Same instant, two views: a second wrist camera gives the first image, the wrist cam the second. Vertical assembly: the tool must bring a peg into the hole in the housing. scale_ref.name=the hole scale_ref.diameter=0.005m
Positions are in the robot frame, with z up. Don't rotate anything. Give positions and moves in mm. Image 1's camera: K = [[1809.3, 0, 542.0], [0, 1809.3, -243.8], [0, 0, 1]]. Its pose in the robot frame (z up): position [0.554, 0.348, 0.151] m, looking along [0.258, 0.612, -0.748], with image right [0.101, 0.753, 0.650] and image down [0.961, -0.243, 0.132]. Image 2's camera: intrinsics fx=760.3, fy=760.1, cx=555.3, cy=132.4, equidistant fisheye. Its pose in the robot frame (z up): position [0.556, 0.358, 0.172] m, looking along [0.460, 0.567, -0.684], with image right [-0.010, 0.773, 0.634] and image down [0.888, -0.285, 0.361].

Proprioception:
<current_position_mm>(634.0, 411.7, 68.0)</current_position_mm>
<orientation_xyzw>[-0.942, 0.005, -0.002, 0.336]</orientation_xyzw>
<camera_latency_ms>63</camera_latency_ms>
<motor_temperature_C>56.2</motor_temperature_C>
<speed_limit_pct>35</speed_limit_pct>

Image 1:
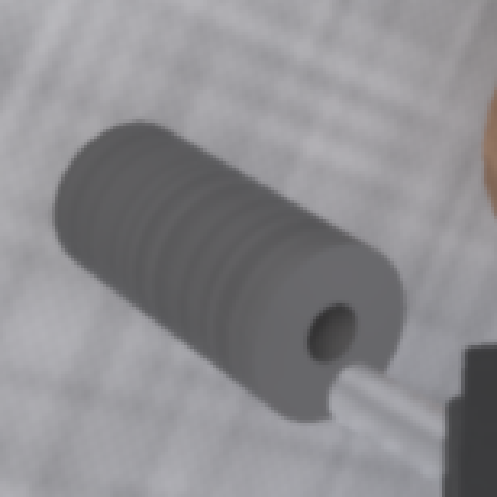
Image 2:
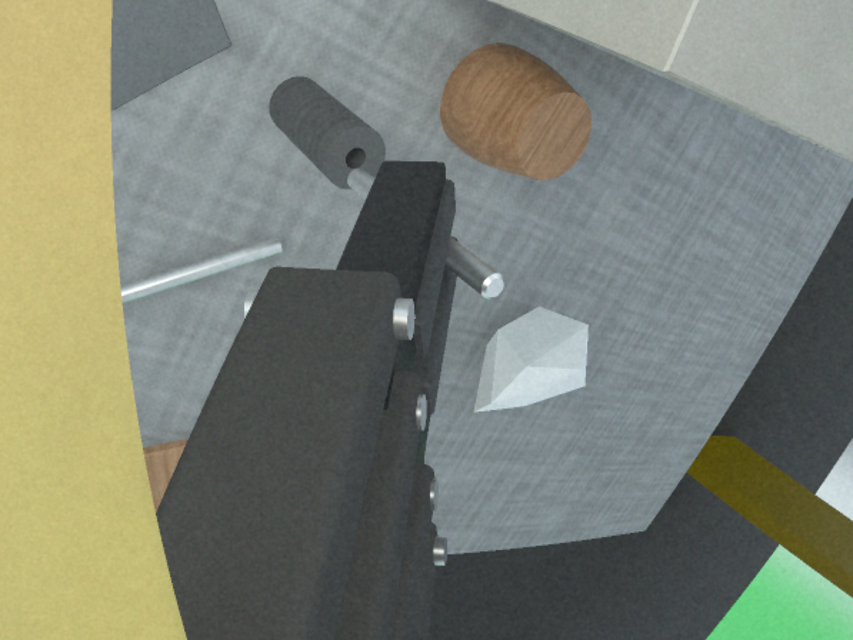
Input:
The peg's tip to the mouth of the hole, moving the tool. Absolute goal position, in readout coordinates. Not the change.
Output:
(634.1, 415.4, 60.2)
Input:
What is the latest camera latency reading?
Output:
63 ms
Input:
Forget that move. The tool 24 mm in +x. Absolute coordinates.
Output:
(658.0, 411.7, 68.0)
